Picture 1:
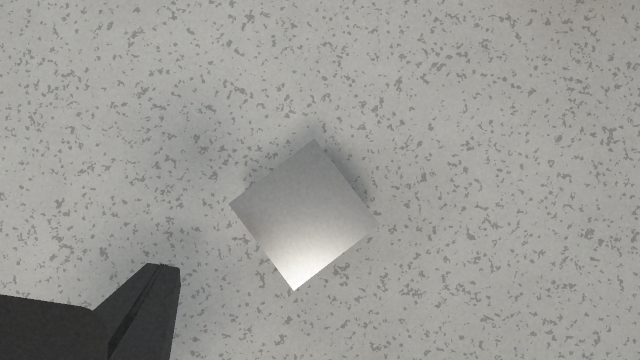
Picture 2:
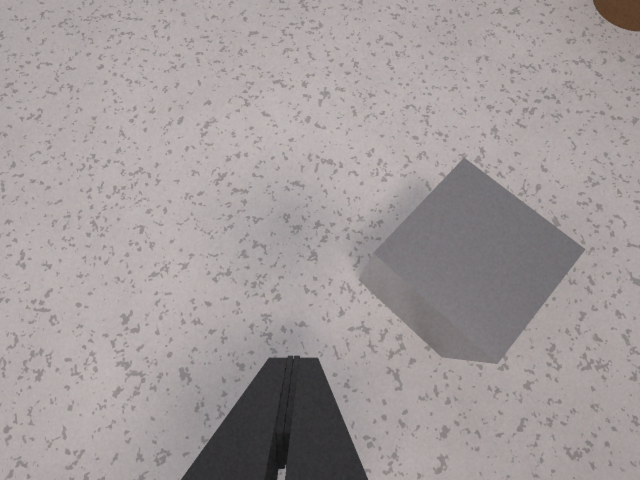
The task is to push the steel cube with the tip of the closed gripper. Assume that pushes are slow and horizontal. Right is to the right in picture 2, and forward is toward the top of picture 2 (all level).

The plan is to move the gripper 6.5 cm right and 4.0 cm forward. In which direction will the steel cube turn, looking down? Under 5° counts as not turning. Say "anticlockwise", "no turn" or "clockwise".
no turn

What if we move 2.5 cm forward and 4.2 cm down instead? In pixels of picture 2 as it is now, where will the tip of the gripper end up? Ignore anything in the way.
(302, 309)

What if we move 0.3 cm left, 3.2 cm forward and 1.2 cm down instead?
(290, 285)
